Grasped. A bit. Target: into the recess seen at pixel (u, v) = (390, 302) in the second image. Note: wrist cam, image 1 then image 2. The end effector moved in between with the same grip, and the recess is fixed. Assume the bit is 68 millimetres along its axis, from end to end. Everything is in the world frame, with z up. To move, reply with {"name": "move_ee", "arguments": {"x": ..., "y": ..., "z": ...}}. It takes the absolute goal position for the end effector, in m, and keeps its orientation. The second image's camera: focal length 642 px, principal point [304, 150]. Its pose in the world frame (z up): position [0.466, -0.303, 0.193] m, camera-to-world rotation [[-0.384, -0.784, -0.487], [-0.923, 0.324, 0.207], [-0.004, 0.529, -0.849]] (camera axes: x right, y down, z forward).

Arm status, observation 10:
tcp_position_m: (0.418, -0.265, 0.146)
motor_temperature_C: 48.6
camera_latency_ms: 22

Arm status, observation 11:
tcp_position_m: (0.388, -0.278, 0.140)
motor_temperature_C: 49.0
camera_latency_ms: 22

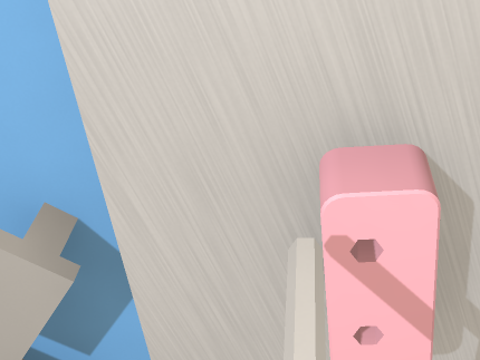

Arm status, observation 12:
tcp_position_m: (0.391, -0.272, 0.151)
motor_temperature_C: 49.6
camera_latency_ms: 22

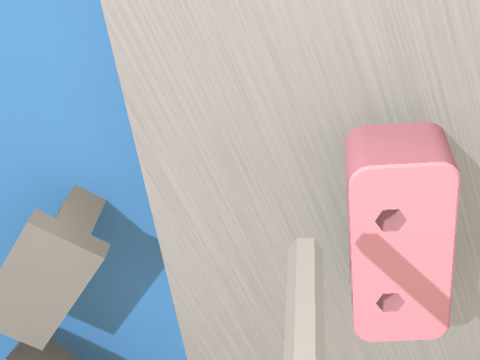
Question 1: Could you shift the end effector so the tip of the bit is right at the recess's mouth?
{"name": "move_ee", "arguments": {"x": 0.350, "y": -0.278, "z": 0.130}}
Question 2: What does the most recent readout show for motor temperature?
49.6 C
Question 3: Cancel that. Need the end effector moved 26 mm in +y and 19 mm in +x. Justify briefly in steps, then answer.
Now at (0.391, -0.272, 0.151)
Move by (0.019, 0.026, 0.000)
x: 0.391 + 0.019 = 0.410
y: -0.272 + 0.026 = -0.246
z: 0.151 + 0.000 = 0.151
=> {"name": "move_ee", "arguments": {"x": 0.410, "y": -0.246, "z": 0.151}}
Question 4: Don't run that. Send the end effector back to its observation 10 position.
{"name": "move_ee", "arguments": {"x": 0.418, "y": -0.265, "z": 0.146}}
